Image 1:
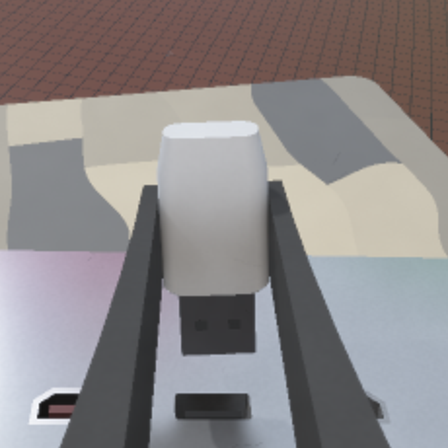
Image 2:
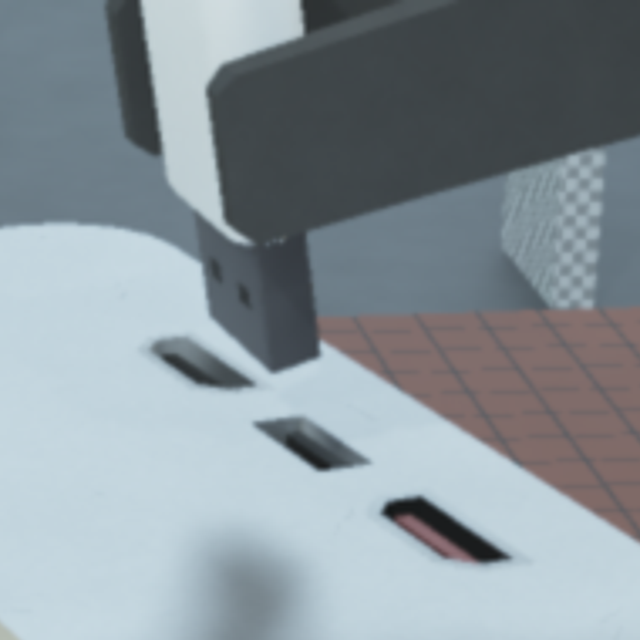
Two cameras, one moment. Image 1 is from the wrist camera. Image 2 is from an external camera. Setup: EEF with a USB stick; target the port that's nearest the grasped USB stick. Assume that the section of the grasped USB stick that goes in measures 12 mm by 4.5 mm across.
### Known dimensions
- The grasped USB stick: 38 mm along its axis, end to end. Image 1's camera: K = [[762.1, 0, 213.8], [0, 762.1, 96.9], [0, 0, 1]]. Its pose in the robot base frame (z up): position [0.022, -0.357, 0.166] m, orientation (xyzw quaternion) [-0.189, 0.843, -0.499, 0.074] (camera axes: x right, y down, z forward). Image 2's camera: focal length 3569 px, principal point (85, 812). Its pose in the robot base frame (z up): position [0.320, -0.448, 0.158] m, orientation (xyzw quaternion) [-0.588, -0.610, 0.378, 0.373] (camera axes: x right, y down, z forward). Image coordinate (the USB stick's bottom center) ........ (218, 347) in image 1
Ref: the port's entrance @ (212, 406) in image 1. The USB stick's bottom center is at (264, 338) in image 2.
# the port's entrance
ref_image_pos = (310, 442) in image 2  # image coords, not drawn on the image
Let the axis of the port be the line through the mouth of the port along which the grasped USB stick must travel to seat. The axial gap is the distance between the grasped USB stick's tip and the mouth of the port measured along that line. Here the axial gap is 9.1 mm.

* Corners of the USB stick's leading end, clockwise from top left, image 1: (182, 340), (254, 337), (256, 354), (181, 357)
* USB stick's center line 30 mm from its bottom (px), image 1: (212, 178)
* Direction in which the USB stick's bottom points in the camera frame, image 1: [0.03, 0.95, 0.30]
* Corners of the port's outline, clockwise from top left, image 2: (247, 422), (303, 414), (375, 463), (318, 472)
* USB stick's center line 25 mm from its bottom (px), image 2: (225, 44)
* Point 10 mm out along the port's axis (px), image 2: (315, 323)
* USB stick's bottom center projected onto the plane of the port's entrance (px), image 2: (260, 447)
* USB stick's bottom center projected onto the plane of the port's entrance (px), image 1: (215, 385)

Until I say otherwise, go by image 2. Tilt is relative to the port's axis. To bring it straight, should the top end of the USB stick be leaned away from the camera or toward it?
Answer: Lean it 10 degrees away from the camera.

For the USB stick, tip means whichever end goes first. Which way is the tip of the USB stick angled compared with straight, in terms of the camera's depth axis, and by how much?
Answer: Away from the camera, 10°

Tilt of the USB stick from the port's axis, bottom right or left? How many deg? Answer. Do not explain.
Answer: Right, 8°

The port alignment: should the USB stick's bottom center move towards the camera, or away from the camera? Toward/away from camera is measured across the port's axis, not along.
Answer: Away

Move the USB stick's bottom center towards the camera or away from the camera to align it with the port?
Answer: Away

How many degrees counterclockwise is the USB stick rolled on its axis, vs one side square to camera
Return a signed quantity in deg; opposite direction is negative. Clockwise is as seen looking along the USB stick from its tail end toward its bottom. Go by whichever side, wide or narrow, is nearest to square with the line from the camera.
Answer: 22
